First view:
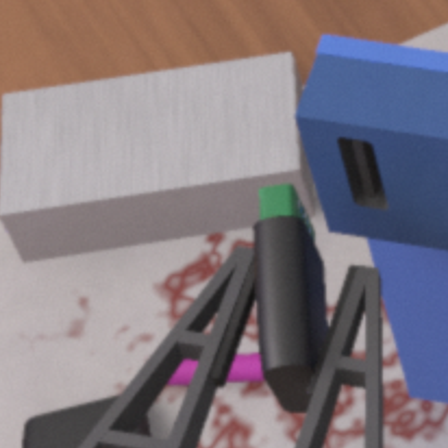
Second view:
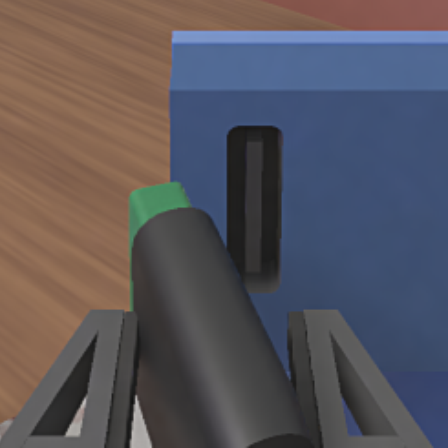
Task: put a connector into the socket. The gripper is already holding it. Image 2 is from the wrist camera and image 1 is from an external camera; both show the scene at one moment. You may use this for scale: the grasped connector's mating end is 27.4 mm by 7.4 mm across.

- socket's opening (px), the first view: (363, 174)
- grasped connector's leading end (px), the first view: (287, 209)
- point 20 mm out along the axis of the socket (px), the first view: (336, 252)
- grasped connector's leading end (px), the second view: (155, 263)
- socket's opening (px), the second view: (254, 211)
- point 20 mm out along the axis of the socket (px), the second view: (260, 298)
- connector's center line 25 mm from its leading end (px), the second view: (213, 414)
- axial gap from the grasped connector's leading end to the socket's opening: 10.9 mm
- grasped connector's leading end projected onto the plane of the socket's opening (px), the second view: (159, 218)
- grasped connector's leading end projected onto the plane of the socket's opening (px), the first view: (302, 167)

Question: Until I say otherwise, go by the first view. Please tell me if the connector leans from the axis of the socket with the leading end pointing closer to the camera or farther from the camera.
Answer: closer

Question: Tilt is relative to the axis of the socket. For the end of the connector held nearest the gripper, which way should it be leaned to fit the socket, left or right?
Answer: left

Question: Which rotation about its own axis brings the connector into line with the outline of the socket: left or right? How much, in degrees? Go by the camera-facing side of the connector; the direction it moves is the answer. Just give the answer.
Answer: 0°

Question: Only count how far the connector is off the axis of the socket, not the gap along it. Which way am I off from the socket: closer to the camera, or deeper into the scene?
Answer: Deeper into the scene.

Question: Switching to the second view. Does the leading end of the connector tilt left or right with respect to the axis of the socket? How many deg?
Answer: left, 19°

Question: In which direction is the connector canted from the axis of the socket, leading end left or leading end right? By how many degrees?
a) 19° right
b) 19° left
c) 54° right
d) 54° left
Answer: b
